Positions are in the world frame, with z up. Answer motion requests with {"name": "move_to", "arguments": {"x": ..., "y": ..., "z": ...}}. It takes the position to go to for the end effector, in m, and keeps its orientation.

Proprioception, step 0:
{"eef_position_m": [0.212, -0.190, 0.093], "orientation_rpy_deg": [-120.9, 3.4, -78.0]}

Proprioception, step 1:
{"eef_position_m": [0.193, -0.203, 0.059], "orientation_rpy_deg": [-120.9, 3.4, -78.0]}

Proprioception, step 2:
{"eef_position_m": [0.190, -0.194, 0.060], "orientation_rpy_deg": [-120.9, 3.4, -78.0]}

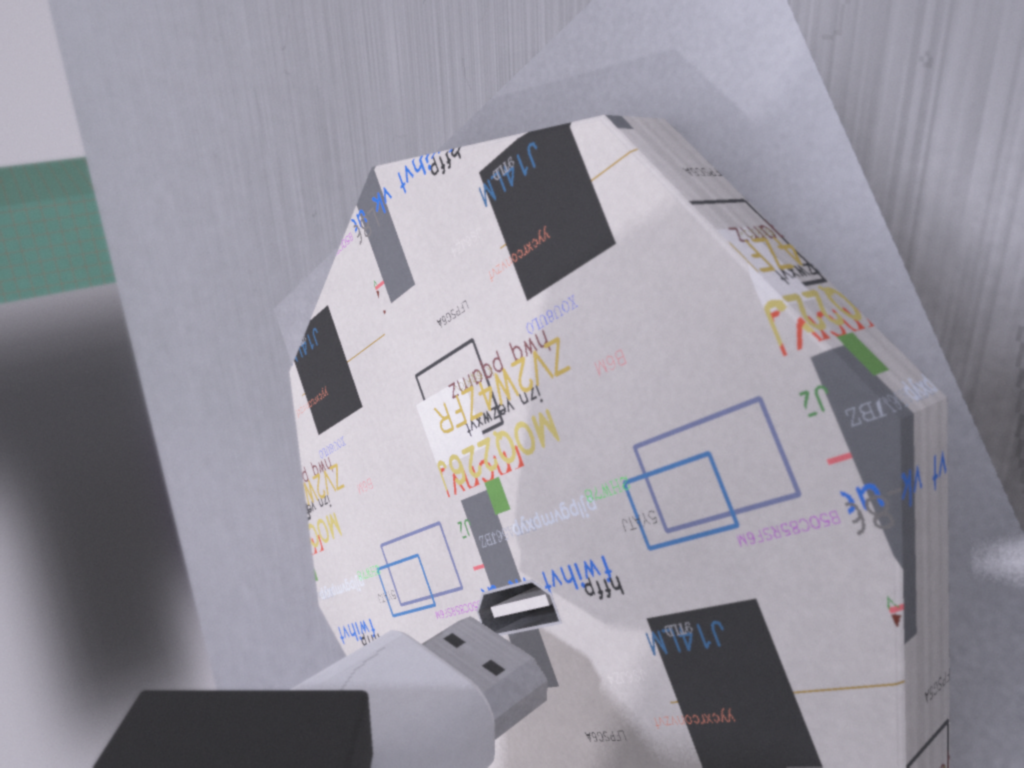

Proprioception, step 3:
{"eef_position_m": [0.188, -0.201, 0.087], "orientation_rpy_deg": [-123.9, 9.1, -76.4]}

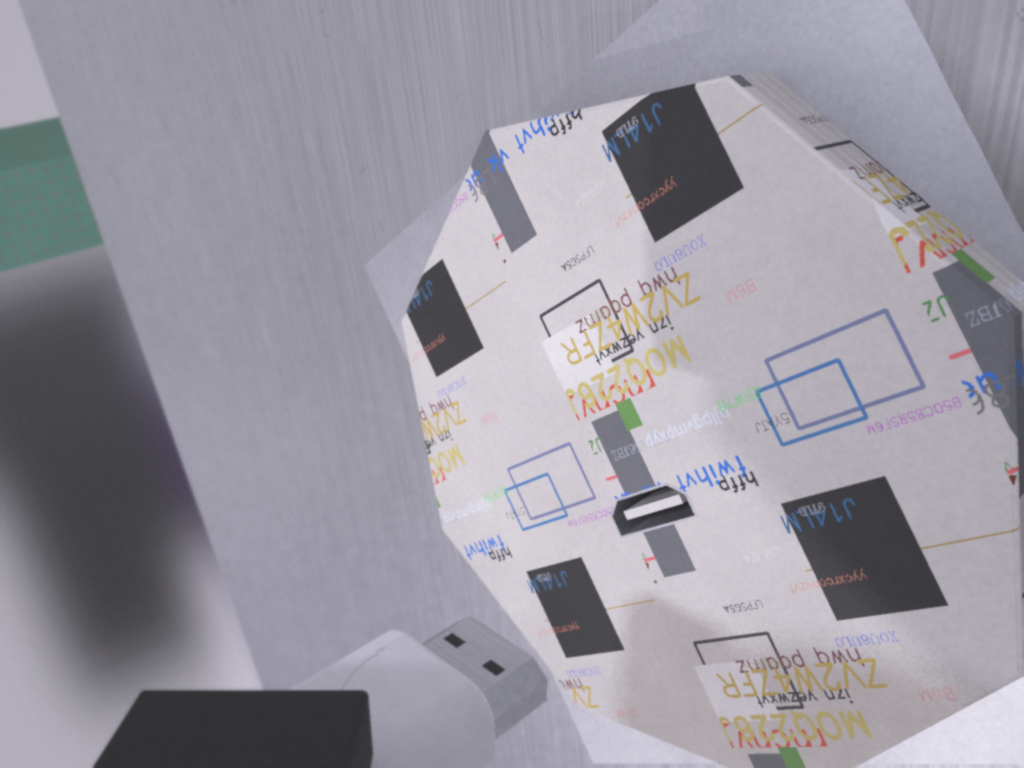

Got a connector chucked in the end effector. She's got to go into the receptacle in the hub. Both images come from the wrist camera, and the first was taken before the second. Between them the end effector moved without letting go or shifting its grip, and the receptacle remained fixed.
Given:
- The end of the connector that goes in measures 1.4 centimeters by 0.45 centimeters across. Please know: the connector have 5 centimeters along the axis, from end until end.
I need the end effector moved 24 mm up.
{"name": "move_to", "arguments": {"x": 0.188, "y": -0.201, "z": 0.111}}
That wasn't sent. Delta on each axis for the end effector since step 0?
[-0.024, -0.011, -0.006]
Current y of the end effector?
-0.201
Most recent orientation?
[-123.9, 9.1, -76.4]
